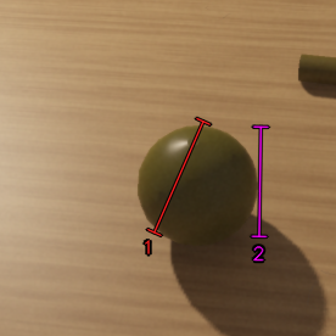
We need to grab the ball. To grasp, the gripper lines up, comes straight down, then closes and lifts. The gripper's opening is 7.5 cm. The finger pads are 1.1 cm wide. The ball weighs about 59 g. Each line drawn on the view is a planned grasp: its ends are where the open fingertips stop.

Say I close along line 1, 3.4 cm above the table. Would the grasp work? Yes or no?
Yes
